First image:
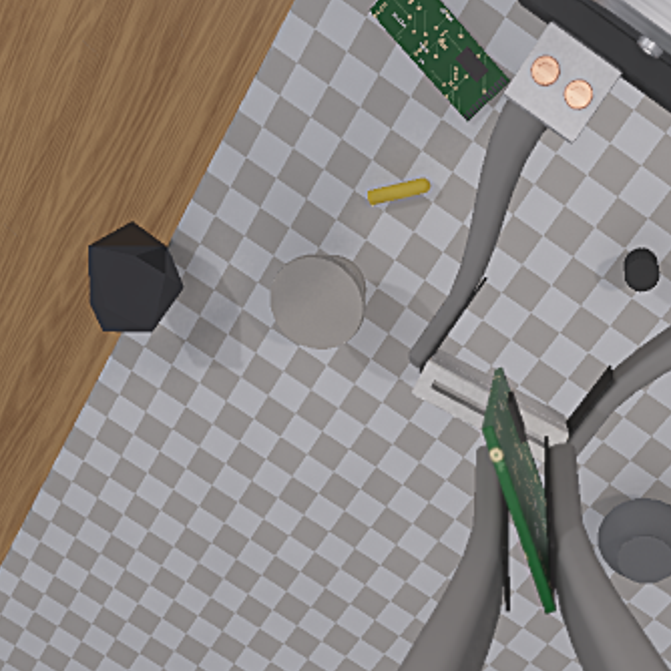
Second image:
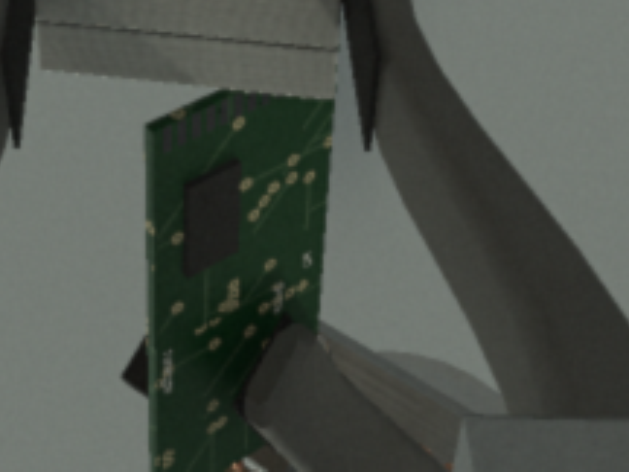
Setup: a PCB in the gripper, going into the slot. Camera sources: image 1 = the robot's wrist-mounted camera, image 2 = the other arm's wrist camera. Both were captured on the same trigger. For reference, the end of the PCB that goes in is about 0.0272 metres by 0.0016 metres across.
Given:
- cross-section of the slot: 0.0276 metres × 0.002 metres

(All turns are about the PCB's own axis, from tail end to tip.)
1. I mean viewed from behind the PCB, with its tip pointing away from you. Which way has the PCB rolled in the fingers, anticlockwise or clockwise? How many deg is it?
anticlockwise, 17.0 deg

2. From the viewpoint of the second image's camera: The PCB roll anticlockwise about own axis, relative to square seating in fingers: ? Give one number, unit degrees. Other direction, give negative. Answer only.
-17.0
